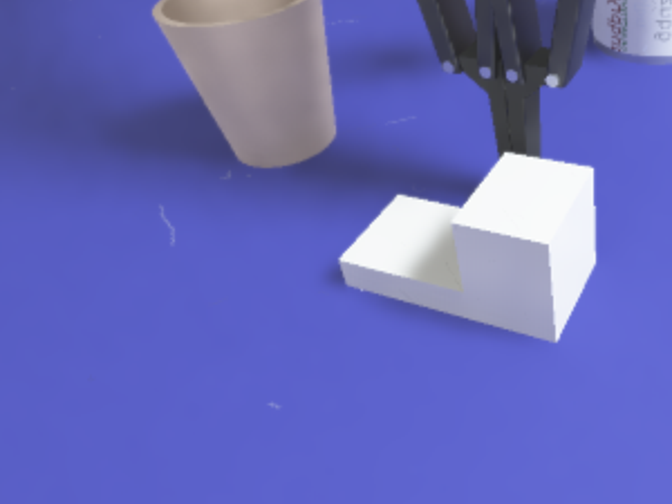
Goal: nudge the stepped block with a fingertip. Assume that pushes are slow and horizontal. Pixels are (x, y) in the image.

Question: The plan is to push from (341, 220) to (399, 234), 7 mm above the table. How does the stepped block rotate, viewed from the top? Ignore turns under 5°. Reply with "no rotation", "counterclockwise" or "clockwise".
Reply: no rotation
